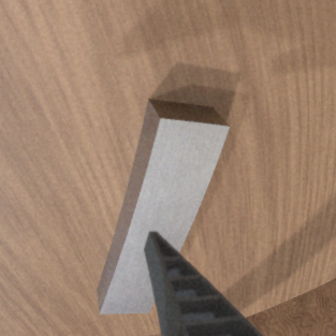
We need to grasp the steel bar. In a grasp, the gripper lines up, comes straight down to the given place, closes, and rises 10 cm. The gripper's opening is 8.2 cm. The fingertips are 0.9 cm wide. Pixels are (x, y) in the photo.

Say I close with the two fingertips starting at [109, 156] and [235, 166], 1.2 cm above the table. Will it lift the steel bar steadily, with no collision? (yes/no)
no
